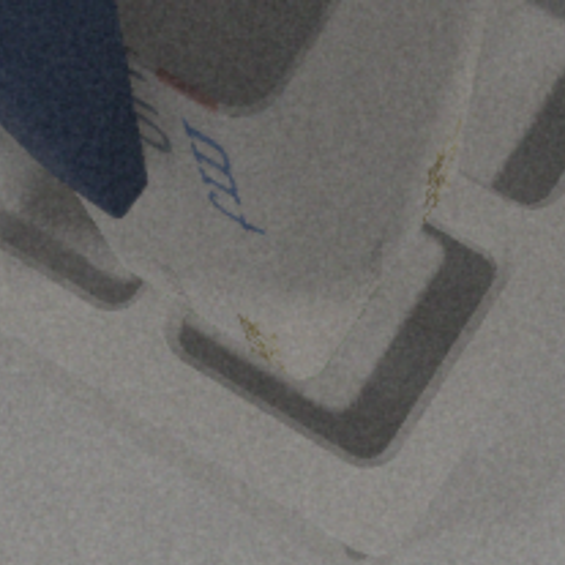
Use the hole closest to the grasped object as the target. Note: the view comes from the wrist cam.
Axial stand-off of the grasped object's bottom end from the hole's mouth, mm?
9.4 mm
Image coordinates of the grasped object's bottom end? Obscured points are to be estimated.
(281, 212)
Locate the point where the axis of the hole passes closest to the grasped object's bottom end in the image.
(342, 262)
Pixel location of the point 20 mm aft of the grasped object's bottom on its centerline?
(260, 109)
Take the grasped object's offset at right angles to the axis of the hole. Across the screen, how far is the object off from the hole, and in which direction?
9.5 mm to the left
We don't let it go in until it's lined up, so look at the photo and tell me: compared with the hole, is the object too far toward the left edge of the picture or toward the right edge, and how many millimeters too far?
Toward the left edge, 9.5 mm
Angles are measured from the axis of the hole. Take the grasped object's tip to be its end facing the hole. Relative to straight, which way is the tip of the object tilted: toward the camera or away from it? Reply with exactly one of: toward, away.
away
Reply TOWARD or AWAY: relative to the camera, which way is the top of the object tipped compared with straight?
TOWARD
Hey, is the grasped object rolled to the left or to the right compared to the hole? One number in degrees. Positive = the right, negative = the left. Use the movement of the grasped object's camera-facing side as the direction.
-3.1
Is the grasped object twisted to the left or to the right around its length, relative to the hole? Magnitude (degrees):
3.1° left
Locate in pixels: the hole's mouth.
(336, 296)
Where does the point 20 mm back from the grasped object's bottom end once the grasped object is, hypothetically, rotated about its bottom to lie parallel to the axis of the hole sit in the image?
(282, 103)
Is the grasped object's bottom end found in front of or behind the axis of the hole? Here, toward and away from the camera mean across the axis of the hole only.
Behind
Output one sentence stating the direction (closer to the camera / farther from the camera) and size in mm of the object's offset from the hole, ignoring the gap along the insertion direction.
The object is 6.7 mm farther from the camera.
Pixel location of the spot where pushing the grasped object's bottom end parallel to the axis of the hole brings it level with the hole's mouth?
(280, 250)
